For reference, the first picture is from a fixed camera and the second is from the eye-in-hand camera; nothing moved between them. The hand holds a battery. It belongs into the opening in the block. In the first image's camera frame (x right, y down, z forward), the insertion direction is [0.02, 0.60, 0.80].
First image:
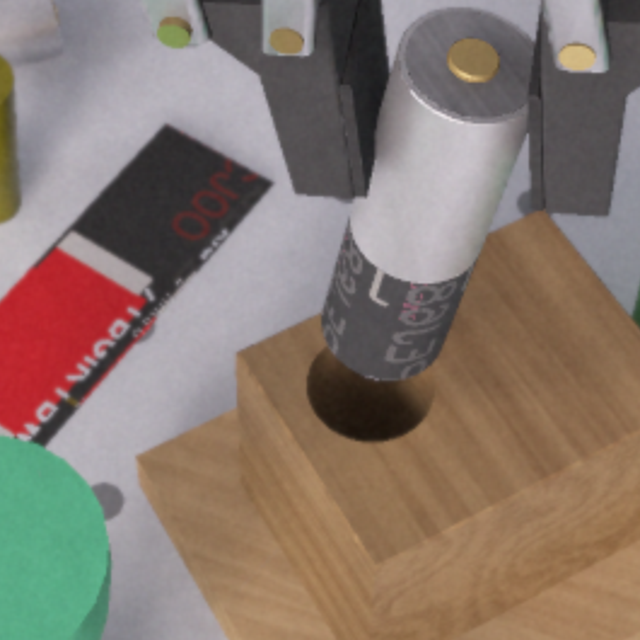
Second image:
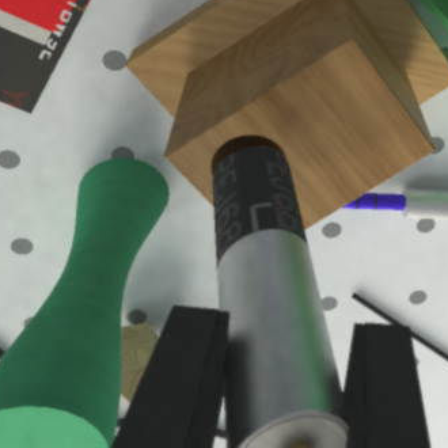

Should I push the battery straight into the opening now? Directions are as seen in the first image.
Not yet. Tilt the battery's rear end 8.0° to the left, pivoting on its tip. Move the battery 1 mm to the left and 5 mm nearer to the camera. Then guide it straight in.
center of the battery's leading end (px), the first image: (382, 326)
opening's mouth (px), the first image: (370, 386)
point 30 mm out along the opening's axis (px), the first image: (376, 286)
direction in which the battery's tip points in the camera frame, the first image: [-0.11, 0.57, 0.81]
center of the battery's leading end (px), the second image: (252, 178)
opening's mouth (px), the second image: (249, 166)
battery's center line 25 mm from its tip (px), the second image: (262, 249)
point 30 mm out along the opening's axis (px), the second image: (243, 246)
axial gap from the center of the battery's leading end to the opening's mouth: 11 mm
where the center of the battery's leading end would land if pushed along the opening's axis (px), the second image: (253, 152)
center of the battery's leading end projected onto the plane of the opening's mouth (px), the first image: (380, 362)

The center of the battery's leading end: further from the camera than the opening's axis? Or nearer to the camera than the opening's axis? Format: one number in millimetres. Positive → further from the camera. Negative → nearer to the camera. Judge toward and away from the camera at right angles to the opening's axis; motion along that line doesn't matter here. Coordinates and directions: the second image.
-5
